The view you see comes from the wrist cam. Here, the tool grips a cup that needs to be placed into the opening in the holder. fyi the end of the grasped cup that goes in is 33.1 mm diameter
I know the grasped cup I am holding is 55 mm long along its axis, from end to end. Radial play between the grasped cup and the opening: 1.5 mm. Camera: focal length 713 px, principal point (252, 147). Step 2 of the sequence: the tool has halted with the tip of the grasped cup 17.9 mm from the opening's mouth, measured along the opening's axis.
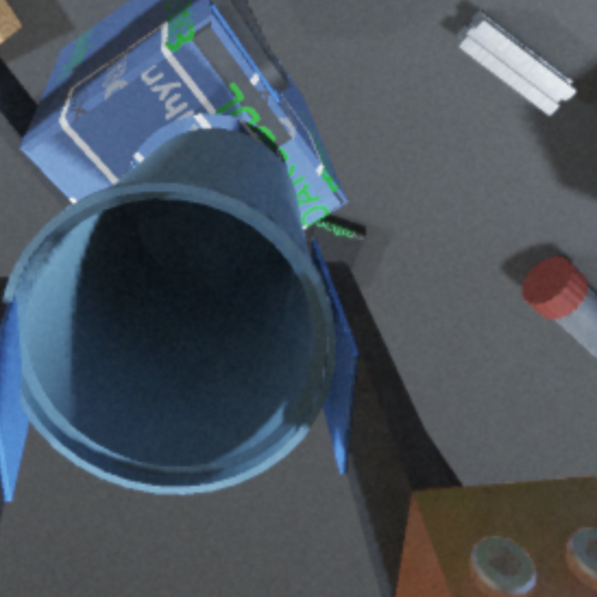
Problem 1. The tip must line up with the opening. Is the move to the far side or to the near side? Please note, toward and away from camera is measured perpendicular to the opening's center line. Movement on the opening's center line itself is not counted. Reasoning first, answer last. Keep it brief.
Tip at (213, 210), opening at (209, 188)
Gap along the axis ≈ 17.9 mm
Pushed straight in, it lands at (209, 167)
Its miss has a component of 21.1 px to the near side
Scale that way ≈ 3.98 px/mm
Offset = 21.1 / 3.98 = 5.3 mm
Answer: Far side
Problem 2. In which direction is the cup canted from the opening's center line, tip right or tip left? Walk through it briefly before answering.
Tip at (213, 210)
50 mm back along its center line: (172, 328)
If it were straight, that would be at (233, 407)
The difference has a component of 52.3 px left
At about 7.69 px/mm, that's 52.3 / 7.69 = 6.8 mm
Its rear end leans asin(6.8 / 50) = 8° that way, so its tip points right
Answer: Right
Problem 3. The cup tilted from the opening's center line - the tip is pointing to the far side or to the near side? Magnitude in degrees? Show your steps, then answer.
Tip at (213, 210)
50 mm back along its center line: (172, 328)
If it were straight, that would be at (233, 407)
The difference has a component of 73.1 px to the near side
At about 5.78 px/mm, that's 73.1 / 5.78 = 12.6 mm
Its rear end leans asin(12.6 / 50) = 15° that way, so its tip points to the far side
Answer: Far side, 15°
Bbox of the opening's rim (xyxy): [126, 114, 289, 256]
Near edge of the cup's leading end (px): (209, 127)
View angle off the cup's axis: 19°
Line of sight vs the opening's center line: 30°
